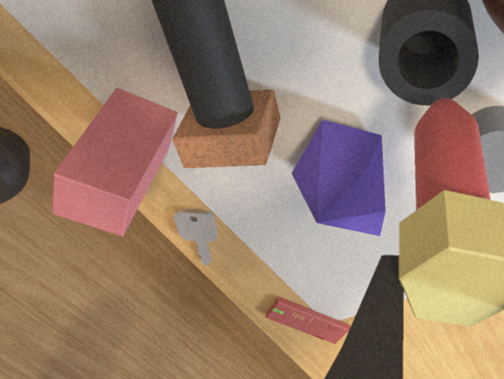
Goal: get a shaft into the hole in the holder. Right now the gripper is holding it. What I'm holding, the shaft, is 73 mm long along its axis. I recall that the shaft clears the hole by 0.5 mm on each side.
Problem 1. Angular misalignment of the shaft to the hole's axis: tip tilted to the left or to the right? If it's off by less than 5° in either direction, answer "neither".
neither
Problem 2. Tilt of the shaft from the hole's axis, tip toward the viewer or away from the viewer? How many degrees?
toward, 1°
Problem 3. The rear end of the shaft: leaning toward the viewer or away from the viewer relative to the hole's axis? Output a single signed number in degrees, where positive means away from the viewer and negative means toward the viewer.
1
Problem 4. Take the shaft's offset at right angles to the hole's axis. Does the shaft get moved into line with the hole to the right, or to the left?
left
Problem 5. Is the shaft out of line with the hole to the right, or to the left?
right
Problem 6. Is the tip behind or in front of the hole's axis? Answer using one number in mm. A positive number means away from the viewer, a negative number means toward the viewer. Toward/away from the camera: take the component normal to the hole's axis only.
8
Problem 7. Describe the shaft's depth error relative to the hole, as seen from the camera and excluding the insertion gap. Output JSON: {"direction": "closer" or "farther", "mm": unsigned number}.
{"direction": "farther", "mm": 8}
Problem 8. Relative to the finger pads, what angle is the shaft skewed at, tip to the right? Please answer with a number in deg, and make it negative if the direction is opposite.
-1
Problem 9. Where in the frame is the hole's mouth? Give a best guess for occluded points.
(428, 60)
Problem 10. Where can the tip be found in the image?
(444, 113)
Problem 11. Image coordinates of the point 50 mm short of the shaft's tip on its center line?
(454, 222)
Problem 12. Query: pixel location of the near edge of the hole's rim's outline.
(426, 30)
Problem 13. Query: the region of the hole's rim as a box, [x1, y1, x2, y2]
[397, 30, 459, 88]
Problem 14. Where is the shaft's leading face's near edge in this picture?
(443, 98)
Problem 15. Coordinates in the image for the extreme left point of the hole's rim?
(397, 64)
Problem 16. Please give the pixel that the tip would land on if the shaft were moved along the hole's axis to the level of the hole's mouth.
(441, 80)
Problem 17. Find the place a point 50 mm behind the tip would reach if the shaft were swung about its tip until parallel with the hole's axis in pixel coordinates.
(452, 219)
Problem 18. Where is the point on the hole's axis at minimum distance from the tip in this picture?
(429, 92)
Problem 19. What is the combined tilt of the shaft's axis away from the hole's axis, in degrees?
1°
